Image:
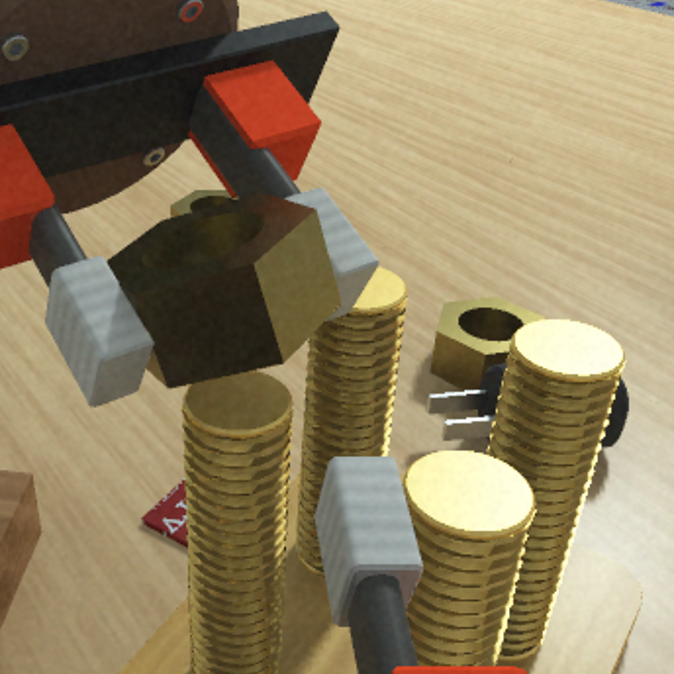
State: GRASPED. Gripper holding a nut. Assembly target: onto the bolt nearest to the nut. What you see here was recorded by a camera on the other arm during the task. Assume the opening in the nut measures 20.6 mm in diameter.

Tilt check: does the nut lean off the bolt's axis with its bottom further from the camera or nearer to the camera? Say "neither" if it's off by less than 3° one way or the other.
Nearer
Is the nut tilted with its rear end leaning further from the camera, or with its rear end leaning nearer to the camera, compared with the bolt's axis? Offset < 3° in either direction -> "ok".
Further
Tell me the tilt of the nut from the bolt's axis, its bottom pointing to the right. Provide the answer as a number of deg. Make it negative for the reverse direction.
16.5
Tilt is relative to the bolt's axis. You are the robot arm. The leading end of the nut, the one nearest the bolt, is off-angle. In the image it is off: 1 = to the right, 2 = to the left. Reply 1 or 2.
1
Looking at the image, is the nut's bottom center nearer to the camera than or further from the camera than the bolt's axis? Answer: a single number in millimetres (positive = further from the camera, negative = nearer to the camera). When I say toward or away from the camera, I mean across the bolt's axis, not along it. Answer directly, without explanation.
1
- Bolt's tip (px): (237, 398)
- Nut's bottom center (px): (232, 331)
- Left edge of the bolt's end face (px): (186, 397)
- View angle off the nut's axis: 65.6°
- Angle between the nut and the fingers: 49.4°
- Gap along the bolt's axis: 14 mm
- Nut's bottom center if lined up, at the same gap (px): (237, 333)
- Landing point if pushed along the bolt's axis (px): (232, 395)
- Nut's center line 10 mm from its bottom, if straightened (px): (232, 279)
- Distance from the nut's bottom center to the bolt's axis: 1 mm
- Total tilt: 18.0°
